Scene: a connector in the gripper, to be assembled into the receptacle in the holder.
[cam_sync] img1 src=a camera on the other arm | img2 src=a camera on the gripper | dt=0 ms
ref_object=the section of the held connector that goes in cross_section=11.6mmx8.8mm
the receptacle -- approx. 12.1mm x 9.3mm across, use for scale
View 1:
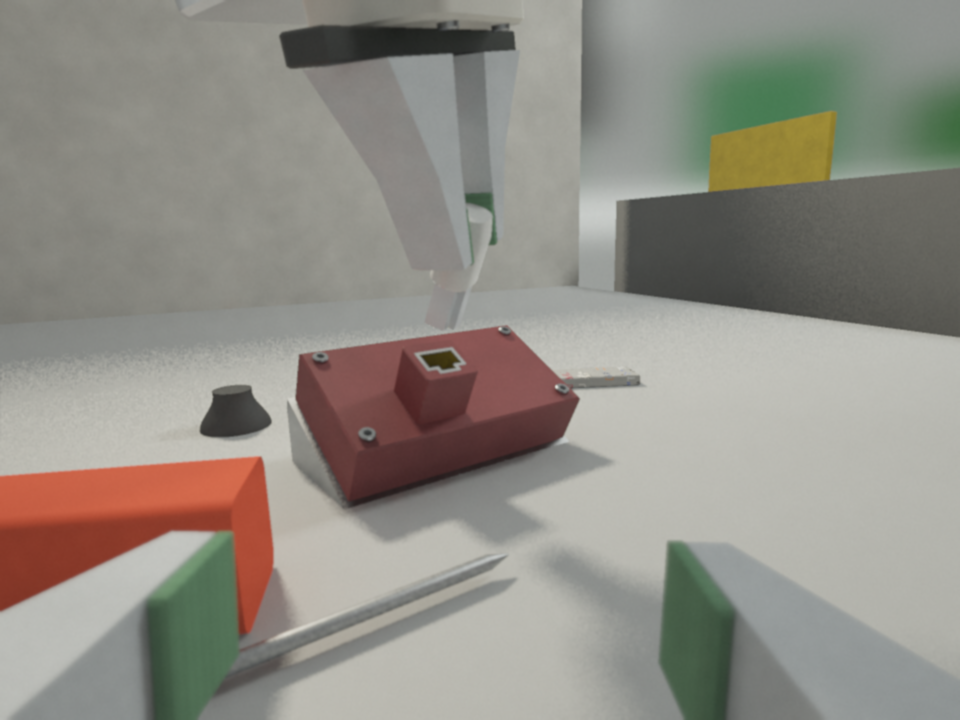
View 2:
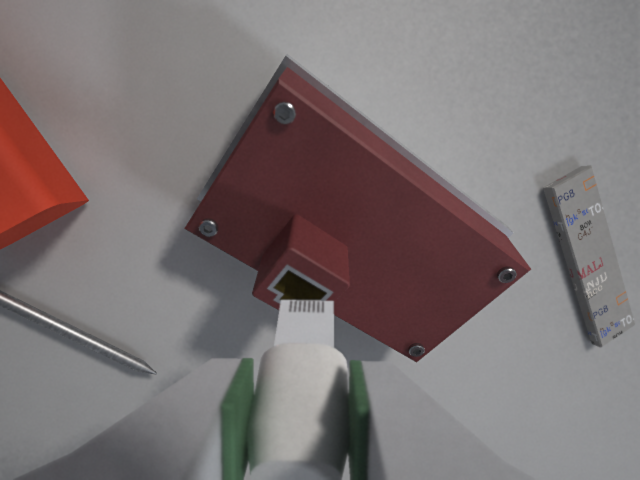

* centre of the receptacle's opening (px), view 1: [440, 358]
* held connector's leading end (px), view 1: [441, 320]
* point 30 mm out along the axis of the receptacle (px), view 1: [461, 276]
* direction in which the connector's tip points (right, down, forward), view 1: [-0.28, 0.78, 0.56]
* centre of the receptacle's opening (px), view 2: [300, 290]
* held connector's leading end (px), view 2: [307, 310]
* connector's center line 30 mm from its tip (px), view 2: [298, 437]
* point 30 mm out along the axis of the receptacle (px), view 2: [289, 387]
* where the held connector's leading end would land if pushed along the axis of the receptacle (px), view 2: [310, 279]
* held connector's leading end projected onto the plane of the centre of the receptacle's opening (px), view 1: [434, 350]

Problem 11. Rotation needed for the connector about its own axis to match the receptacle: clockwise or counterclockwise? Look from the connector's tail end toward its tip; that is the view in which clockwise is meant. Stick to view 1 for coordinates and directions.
clockwise

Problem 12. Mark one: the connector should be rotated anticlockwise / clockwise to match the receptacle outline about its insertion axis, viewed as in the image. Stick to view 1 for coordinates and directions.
clockwise

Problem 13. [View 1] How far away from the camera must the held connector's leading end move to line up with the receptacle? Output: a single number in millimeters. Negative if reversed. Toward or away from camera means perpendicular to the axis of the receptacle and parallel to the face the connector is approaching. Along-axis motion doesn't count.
-3

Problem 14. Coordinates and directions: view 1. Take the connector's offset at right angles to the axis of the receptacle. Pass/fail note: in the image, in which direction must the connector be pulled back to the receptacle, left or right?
Right

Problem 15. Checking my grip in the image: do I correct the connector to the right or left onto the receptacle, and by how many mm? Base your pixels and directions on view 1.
Right, 3 mm

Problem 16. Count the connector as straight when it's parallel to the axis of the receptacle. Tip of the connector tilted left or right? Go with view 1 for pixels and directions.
Left

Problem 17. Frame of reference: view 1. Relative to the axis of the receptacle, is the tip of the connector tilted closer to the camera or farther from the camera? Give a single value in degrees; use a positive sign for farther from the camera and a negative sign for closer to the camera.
0

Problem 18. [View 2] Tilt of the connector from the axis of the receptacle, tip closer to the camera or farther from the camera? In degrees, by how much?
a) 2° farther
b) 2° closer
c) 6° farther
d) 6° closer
b

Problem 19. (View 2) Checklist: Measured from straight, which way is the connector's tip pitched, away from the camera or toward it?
The tip is pitched 2° toward the camera.
